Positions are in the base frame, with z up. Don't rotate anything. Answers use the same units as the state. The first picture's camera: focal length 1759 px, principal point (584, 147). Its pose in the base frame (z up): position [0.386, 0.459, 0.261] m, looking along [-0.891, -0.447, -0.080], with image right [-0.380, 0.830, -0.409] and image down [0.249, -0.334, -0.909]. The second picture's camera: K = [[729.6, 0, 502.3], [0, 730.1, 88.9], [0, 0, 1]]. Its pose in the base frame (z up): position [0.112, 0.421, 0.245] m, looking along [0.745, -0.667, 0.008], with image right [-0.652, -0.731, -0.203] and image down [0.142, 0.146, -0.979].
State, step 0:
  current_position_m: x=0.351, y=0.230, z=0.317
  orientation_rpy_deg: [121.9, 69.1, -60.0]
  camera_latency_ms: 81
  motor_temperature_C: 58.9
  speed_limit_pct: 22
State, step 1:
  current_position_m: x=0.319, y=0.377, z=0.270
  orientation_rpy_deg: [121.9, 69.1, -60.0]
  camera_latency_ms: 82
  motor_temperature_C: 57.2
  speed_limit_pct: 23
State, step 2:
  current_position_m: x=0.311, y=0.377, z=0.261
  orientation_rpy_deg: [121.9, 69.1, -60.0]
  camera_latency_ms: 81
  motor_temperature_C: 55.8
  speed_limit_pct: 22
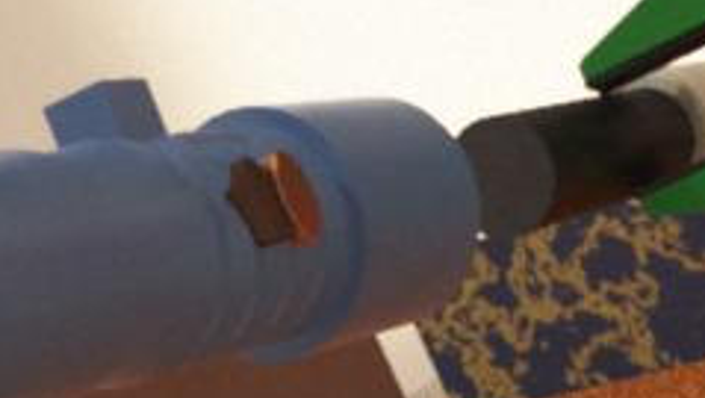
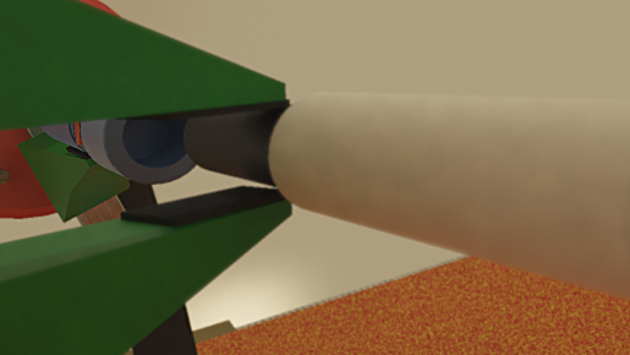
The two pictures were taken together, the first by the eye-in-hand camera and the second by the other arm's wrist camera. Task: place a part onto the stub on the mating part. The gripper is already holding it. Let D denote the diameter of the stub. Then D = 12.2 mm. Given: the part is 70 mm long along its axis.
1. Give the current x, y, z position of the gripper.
x=0.311, y=0.377, z=0.261

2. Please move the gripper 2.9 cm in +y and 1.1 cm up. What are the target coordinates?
x=0.311, y=0.406, z=0.272
